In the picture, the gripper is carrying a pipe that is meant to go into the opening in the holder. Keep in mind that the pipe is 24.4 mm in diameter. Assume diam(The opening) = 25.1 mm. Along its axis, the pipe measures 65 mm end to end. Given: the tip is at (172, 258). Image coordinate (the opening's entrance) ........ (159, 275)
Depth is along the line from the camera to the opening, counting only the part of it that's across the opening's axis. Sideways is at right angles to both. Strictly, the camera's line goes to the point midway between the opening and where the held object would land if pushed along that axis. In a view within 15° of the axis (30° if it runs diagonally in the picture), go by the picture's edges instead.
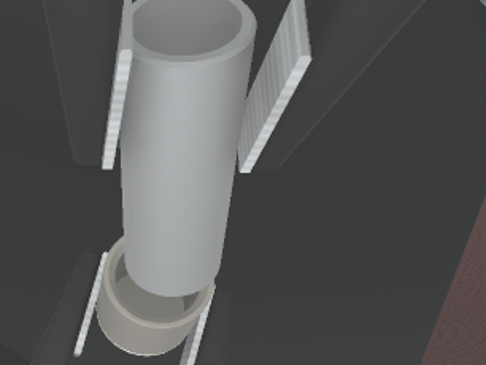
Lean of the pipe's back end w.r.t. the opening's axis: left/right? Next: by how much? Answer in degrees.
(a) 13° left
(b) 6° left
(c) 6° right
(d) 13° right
a
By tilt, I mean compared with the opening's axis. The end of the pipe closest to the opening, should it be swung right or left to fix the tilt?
It should be swung left.
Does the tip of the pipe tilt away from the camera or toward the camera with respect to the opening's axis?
toward
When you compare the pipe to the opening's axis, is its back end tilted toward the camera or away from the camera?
away
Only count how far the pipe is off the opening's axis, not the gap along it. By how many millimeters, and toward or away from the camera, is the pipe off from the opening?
3 mm toward the camera.
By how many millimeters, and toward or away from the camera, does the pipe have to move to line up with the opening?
3 mm away from the camera.
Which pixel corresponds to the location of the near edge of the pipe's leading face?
(154, 294)
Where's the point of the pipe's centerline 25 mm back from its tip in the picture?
(176, 187)
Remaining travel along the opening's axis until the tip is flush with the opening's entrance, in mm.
18 mm
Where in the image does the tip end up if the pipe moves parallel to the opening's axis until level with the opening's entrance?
(160, 285)
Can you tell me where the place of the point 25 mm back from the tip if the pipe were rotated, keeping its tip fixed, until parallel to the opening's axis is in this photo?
(193, 211)
